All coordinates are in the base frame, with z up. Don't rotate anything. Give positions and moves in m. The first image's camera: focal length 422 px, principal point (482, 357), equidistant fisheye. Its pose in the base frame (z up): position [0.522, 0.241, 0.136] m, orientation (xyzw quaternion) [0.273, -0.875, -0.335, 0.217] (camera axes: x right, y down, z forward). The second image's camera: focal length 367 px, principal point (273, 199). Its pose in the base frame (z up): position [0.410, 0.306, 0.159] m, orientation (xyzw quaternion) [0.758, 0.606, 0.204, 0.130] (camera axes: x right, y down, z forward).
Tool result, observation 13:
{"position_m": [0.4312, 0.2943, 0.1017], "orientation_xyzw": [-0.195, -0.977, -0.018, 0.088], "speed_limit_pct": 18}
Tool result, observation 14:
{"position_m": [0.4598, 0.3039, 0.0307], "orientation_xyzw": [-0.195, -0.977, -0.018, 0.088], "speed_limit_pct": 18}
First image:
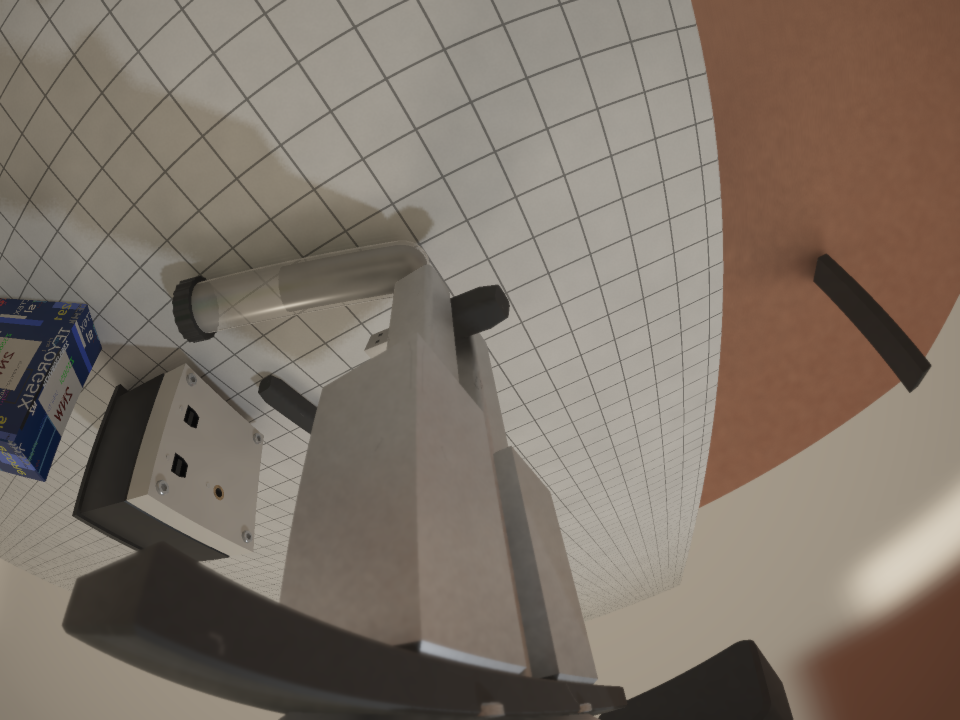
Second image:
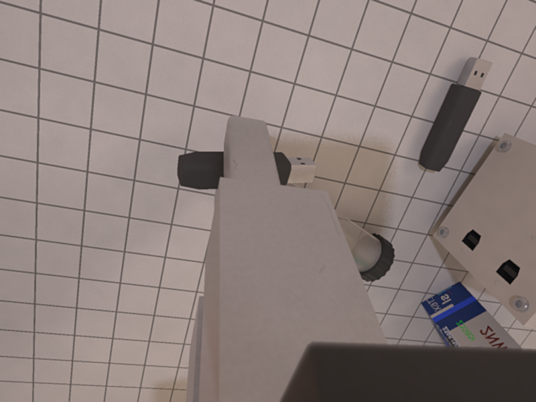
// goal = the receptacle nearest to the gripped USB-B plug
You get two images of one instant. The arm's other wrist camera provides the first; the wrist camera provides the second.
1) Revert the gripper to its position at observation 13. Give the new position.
[0.4312, 0.2943, 0.1017]
